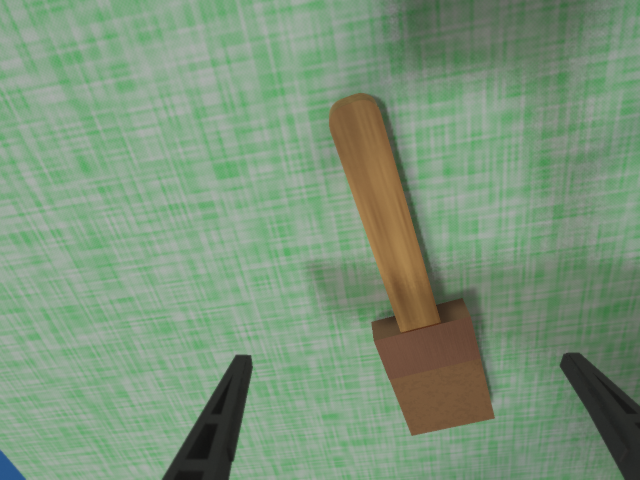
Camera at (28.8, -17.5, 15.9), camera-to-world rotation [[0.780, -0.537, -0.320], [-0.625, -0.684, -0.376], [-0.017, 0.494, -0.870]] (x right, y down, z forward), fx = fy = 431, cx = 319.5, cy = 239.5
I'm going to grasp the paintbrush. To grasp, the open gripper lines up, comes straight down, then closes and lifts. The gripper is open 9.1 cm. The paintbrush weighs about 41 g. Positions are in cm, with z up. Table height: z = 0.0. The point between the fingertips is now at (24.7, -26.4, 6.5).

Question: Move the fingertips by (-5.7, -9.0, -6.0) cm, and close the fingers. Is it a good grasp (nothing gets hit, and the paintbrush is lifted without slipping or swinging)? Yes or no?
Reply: No

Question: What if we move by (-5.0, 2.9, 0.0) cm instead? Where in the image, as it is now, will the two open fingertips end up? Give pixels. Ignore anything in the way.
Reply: (70, 379) and (364, 378)

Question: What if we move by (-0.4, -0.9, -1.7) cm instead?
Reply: (267, 344) and (536, 343)
